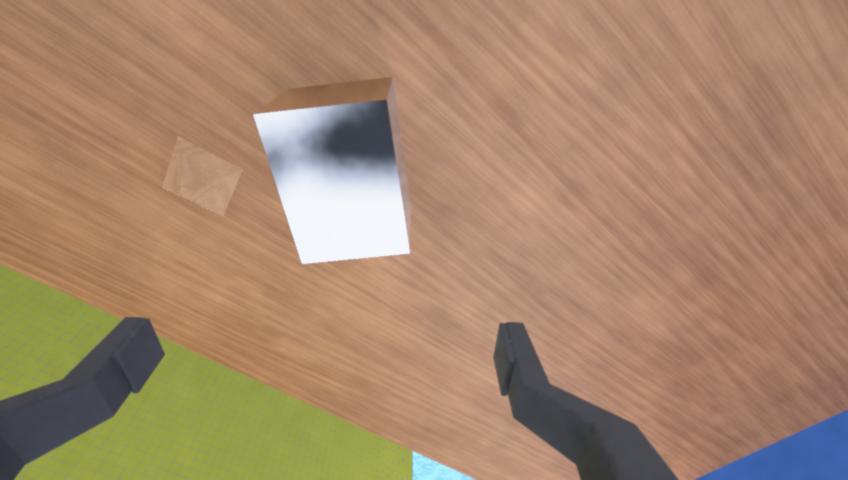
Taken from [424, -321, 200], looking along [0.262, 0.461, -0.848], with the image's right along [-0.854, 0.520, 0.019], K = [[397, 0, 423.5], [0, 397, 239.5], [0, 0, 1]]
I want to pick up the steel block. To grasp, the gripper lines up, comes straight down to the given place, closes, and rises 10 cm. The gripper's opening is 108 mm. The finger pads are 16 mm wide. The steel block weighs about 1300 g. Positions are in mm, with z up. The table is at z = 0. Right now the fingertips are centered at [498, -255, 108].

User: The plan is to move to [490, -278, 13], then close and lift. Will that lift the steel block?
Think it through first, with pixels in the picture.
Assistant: Open fingertips: [237, 158] and [457, 164]
Their height above the table: 13 mm
Way in: clear.
The fingers overlap it by 34 mm from their tips.
Width at the pads: 53 mm
Once gripped, the pads press on it about 10° from head-on.
Weight: about 1300 g
Center of mass: [347, 169], 1 mm horizontally from the middle of where it's gripped
The pads can hold that.
Answer: Yes.
